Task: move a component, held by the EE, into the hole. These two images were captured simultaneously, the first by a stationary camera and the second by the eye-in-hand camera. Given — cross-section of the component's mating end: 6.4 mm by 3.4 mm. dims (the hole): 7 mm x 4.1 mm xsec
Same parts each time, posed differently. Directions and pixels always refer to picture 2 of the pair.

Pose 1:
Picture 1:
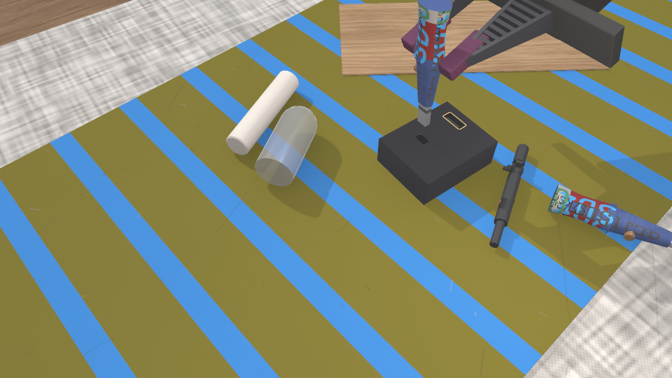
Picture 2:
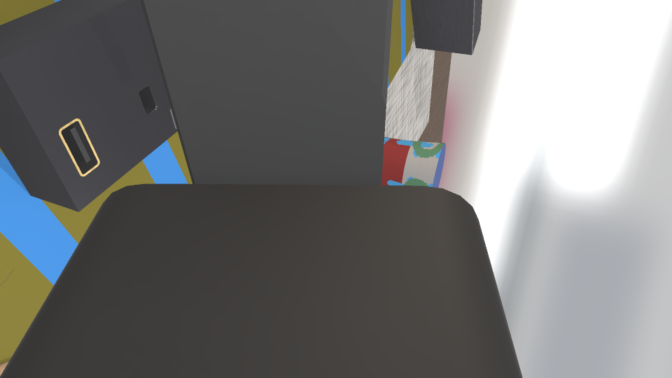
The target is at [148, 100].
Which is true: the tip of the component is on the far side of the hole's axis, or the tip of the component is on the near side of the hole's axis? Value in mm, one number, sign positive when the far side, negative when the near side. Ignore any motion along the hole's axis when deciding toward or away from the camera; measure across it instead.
0.3

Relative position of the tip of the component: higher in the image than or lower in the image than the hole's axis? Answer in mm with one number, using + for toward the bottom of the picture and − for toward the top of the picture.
2.5

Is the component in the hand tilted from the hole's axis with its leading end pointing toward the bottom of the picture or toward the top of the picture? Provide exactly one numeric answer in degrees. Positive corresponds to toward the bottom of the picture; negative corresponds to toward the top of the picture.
-1

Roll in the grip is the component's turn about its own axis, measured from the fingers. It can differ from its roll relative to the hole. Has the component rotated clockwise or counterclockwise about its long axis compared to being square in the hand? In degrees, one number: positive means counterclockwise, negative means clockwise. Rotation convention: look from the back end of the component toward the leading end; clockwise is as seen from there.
0

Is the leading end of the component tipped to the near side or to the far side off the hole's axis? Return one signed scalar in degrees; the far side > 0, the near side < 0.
-3

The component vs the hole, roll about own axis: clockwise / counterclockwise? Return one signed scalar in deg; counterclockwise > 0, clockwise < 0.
0

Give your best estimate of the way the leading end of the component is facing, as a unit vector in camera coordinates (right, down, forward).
[-0.92, -0.24, 0.30]

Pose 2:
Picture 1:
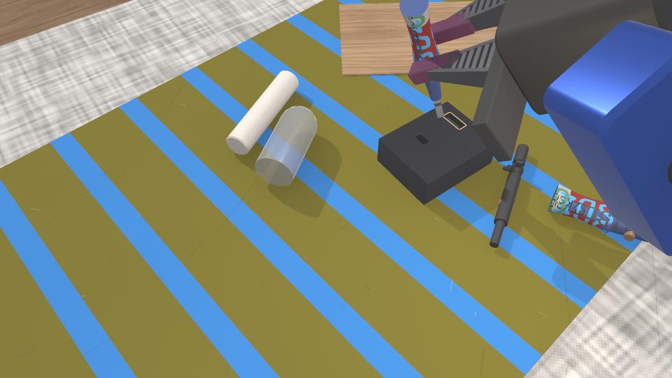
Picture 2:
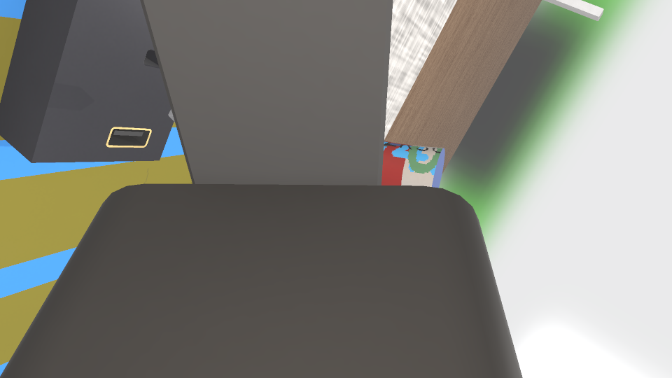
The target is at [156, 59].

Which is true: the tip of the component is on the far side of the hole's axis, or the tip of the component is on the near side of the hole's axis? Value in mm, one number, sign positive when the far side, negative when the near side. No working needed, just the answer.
3.2

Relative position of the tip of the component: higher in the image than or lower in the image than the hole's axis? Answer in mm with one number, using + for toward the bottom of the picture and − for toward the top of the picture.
9.7

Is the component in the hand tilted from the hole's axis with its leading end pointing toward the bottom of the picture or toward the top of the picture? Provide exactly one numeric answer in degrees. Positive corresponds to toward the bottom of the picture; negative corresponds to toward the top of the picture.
18

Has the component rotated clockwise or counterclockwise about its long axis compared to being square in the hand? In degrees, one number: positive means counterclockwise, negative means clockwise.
26

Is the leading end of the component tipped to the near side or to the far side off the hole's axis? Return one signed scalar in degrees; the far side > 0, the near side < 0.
-2

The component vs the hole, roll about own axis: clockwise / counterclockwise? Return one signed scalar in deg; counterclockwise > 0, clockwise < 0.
-31

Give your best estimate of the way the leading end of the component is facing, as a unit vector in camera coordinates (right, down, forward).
[-0.92, -0.24, 0.30]
